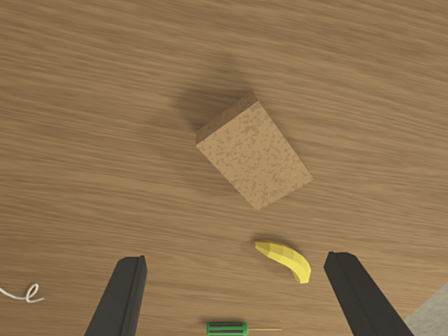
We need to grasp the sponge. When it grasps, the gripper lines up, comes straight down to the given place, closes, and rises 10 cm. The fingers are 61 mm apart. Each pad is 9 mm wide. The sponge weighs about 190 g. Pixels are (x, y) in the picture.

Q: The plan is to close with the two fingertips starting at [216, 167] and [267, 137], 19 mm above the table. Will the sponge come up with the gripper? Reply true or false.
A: false
